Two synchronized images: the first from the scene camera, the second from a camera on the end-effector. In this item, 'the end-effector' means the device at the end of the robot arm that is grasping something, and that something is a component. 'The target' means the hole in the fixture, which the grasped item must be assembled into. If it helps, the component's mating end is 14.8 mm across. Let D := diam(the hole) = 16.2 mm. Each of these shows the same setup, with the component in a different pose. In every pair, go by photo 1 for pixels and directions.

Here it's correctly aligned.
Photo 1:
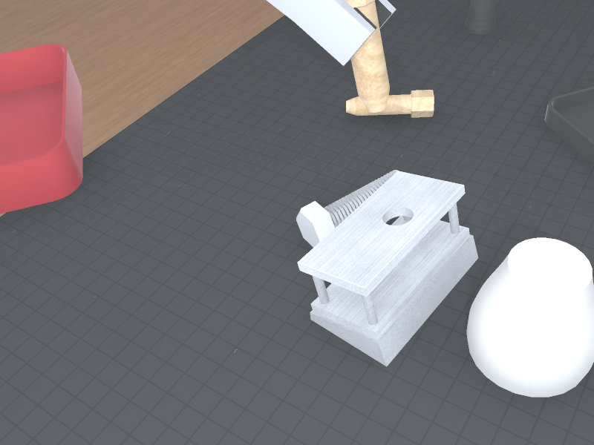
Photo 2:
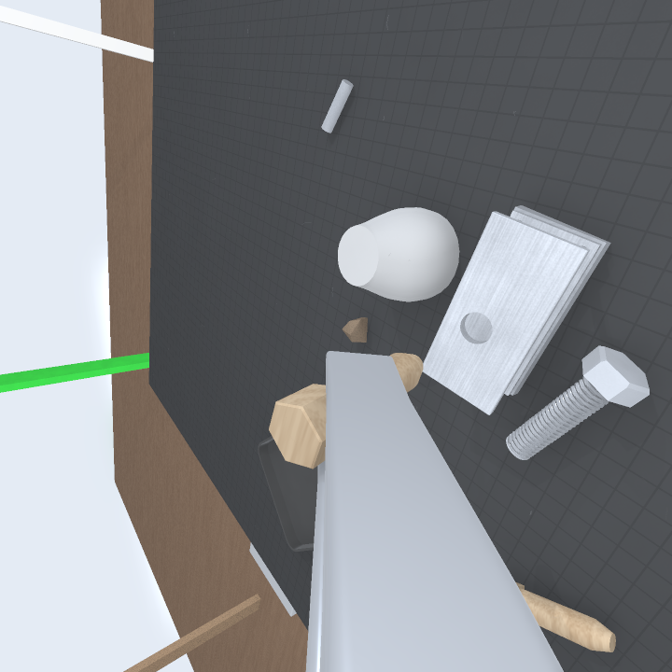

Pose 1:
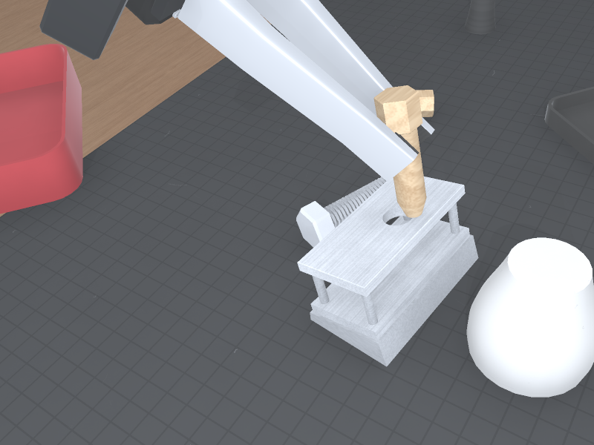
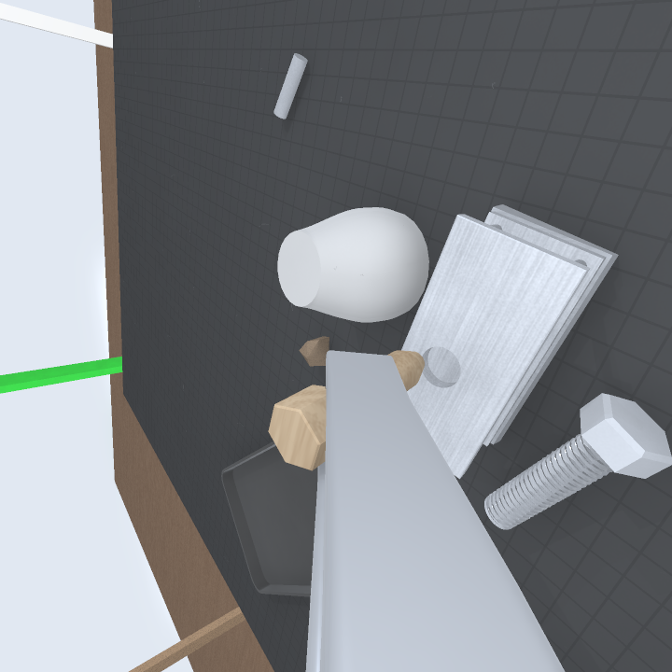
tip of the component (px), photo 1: (413,212)
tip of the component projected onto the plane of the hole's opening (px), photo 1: (414,217)

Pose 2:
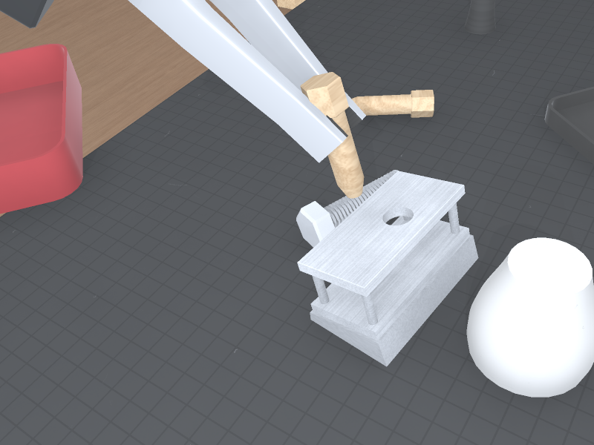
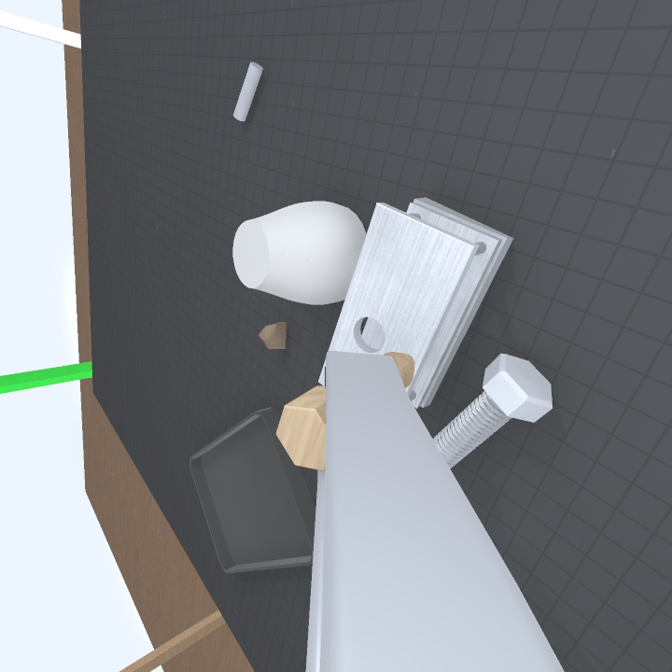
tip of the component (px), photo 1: (354,193)
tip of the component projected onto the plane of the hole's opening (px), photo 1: (358,210)

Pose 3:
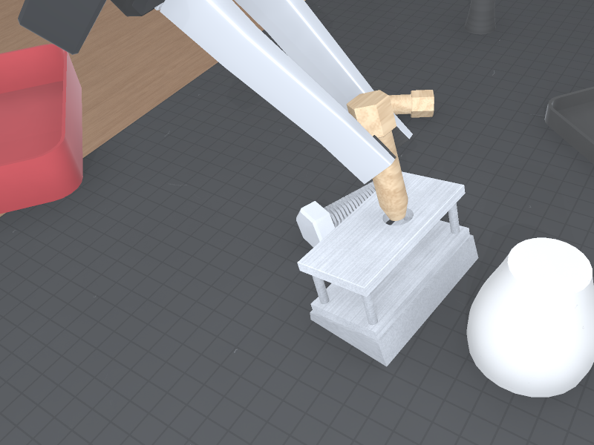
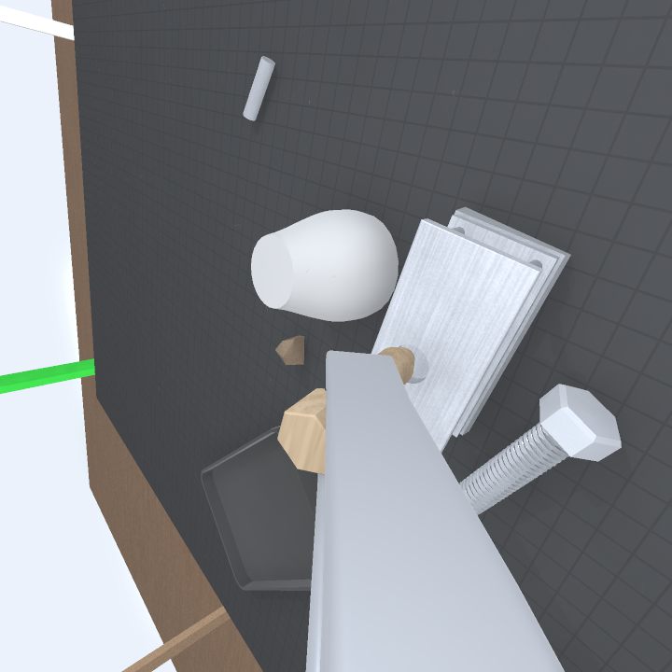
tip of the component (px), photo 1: (397,216)
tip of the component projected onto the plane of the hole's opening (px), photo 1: (398,220)

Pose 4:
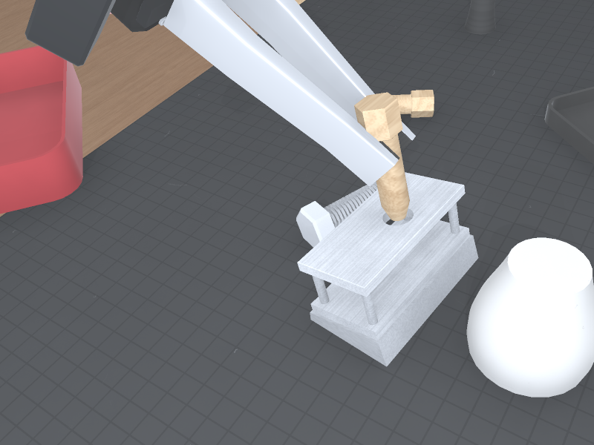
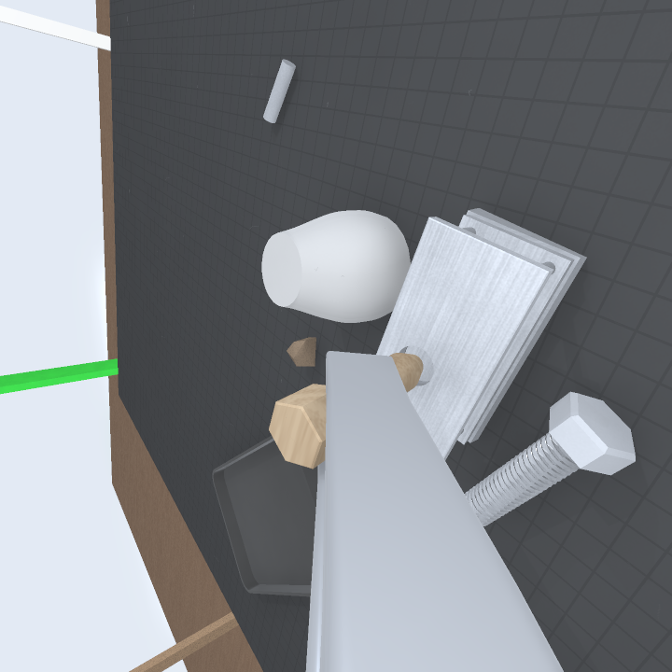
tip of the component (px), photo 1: (398,216)
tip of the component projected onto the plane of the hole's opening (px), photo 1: (398,216)
